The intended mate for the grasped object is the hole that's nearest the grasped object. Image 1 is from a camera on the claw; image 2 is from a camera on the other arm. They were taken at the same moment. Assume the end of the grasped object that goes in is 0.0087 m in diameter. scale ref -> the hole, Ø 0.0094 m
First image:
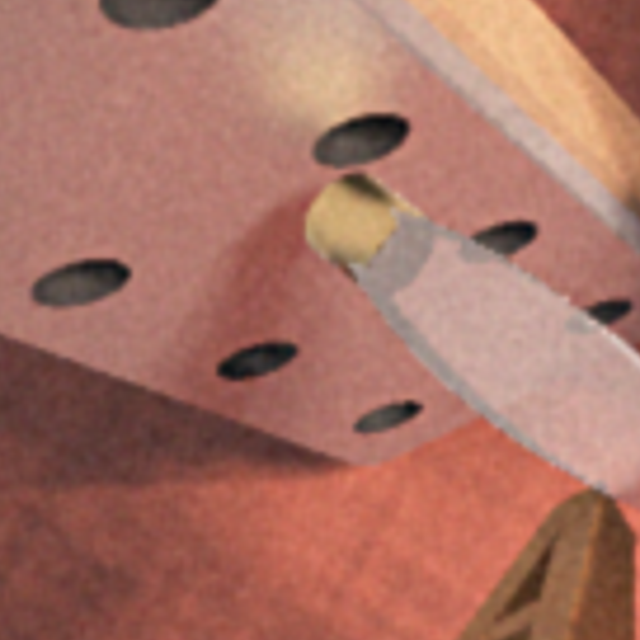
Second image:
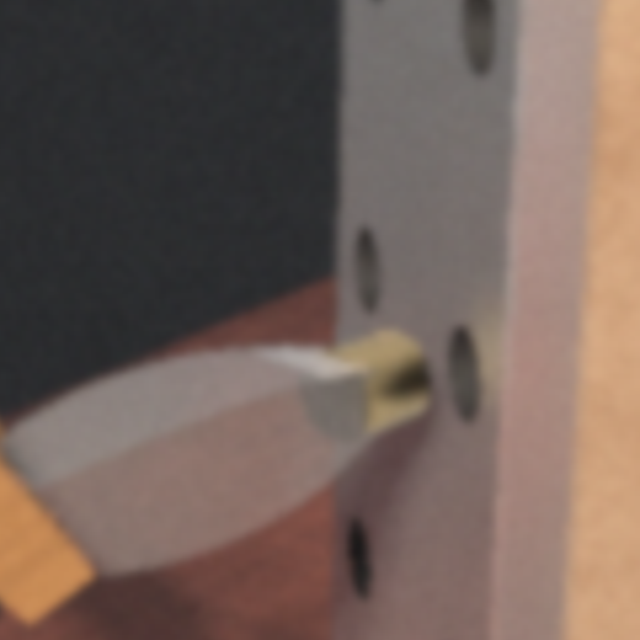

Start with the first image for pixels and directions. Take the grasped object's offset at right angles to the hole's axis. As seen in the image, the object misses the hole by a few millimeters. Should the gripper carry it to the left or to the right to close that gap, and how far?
To the right, 4 mm
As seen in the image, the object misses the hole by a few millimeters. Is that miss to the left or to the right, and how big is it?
To the left, 4 mm
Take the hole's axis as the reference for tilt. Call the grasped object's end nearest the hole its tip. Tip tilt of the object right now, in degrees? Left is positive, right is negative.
+28.1°
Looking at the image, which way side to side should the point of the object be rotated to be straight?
Right
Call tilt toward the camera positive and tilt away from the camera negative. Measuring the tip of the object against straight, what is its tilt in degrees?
-11.0°
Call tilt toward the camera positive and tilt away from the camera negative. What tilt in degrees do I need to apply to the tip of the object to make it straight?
+11.0°
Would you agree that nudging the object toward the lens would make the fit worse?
No
